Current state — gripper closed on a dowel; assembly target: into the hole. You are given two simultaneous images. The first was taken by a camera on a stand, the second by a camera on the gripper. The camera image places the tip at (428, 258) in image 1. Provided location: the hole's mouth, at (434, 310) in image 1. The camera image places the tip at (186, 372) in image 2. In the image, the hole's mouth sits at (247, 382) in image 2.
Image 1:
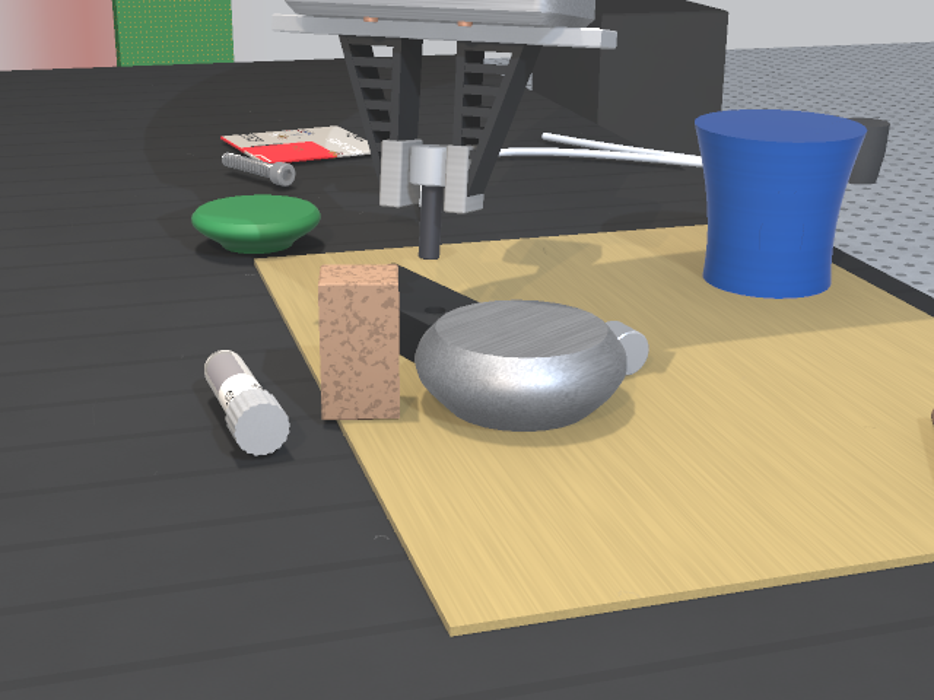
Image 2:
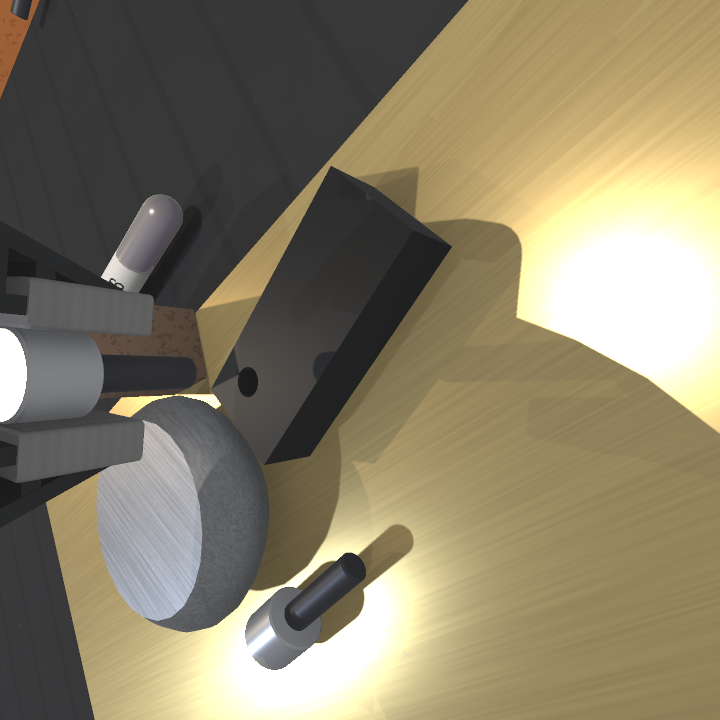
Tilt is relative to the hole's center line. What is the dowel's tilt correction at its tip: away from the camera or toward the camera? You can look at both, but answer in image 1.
The tip needs 9° away from the camera.
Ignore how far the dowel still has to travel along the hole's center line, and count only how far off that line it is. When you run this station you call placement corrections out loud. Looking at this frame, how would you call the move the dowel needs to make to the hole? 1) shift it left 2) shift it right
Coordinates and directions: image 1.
2
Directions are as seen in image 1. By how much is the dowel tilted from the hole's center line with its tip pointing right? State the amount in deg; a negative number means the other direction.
-3
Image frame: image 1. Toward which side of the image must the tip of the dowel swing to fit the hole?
Right
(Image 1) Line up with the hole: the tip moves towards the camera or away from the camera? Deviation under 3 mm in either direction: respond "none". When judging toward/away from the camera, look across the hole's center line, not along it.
none
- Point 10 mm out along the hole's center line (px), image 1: (434, 284)
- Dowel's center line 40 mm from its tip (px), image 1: (434, 146)
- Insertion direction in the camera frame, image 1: [-0.01, 0.94, 0.35]
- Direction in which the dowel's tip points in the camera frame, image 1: [-0.05, 0.98, 0.20]
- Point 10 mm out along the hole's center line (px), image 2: (216, 382)
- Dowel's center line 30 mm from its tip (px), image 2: (60, 374)
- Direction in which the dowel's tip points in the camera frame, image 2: [0.48, 0.01, 0.88]
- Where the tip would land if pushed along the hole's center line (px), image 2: (249, 372)
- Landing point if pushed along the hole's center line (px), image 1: (428, 308)
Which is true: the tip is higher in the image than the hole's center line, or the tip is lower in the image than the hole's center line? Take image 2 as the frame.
Higher
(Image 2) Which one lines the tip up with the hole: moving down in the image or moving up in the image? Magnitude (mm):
Down, 3 mm
